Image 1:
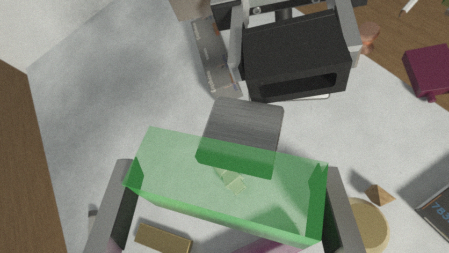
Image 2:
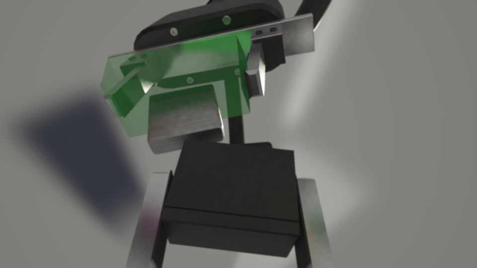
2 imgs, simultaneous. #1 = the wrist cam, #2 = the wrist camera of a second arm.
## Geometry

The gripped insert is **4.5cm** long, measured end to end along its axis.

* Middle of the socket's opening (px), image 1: (296, 86)
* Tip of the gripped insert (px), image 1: (249, 106)
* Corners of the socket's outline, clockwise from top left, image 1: (258, 85), (337, 71), (334, 86), (261, 98)
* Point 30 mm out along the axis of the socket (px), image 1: (311, 157)
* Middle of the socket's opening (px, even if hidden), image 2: (237, 159)
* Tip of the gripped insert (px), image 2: (187, 141)
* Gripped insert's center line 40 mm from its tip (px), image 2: (181, 80)
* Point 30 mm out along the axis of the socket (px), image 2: (243, 105)
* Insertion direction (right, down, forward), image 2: [-0.10, 0.72, -0.68]
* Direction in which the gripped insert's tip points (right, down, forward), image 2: [0.19, 0.70, -0.69]
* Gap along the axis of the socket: 4.0 mm
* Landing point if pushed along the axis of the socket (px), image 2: (184, 149)
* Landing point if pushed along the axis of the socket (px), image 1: (249, 98)

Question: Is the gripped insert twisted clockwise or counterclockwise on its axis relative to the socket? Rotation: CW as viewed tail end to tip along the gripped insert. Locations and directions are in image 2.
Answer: Clockwise

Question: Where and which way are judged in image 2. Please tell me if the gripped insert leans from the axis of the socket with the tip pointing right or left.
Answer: Right

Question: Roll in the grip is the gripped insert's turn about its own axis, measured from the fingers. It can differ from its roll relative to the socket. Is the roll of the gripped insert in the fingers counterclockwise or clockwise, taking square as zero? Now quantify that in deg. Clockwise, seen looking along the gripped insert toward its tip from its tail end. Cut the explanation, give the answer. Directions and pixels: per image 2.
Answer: Counterclockwise, 8.8 deg

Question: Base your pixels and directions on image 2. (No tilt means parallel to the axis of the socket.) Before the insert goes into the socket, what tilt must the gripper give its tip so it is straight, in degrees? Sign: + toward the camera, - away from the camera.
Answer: -4.4°

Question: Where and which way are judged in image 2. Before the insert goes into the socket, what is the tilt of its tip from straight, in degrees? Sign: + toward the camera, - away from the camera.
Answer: +4.4°

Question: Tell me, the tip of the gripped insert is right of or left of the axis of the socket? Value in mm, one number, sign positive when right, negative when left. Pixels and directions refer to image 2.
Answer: -19.4

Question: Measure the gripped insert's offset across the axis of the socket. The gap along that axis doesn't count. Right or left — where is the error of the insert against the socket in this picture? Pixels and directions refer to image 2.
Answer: Left

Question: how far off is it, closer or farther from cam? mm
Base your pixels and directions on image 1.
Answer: farther, 3.0 mm
